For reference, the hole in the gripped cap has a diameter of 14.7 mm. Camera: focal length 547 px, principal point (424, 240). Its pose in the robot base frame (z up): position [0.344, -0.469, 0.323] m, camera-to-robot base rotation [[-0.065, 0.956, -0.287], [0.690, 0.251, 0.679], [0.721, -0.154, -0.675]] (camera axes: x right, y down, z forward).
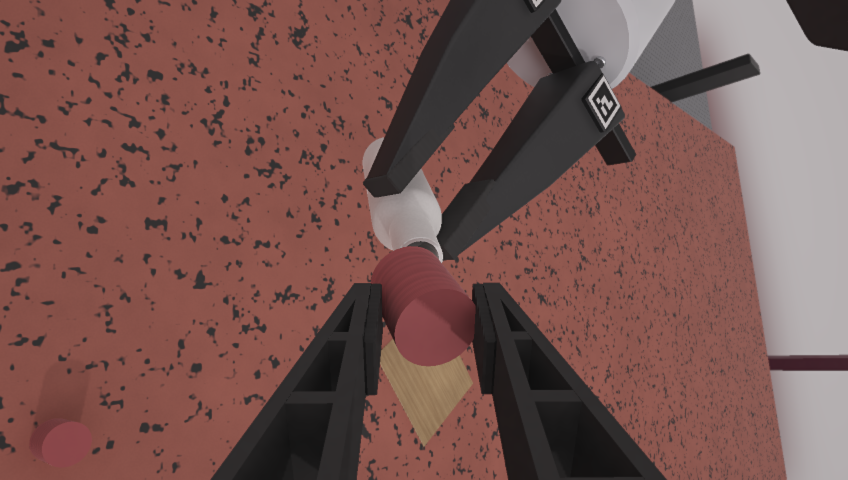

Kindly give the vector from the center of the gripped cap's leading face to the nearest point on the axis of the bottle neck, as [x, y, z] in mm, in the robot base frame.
[-0.9, 3.5, 3.1]

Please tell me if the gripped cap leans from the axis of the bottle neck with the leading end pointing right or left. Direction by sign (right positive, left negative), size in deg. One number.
-9.2

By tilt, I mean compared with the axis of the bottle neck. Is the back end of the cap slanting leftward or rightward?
It slants rightward.
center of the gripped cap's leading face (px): (407, 280)
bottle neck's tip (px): (419, 259)
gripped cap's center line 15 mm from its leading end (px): (425, 308)
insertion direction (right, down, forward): [-0.15, -0.41, 0.90]
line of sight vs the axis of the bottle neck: 27.7 degrees
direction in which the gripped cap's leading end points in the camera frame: [-0.30, -0.37, 0.88]
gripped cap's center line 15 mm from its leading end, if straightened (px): (415, 311)
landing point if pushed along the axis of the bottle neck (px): (402, 261)
